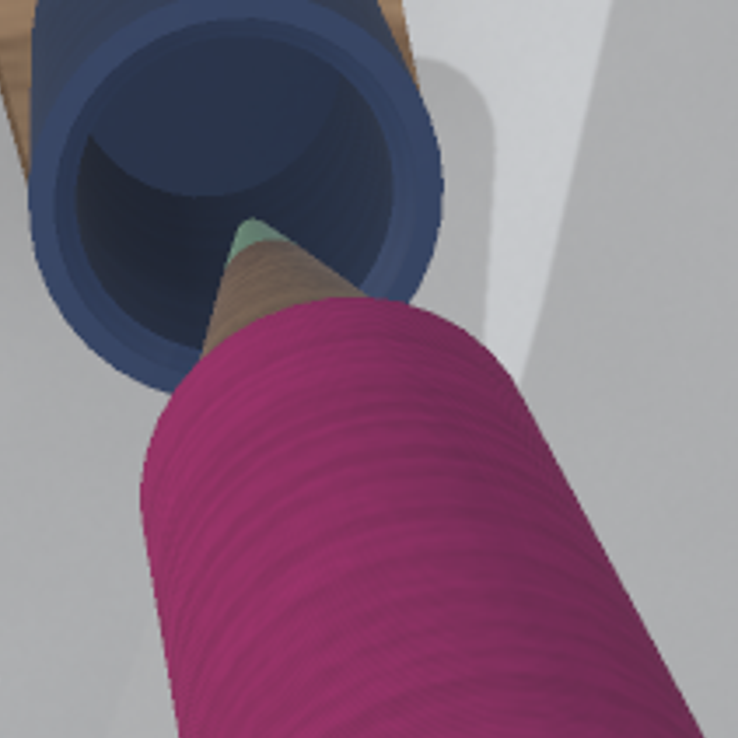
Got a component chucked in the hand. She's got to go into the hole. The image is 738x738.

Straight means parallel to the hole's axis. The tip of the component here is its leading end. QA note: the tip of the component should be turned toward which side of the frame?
Right
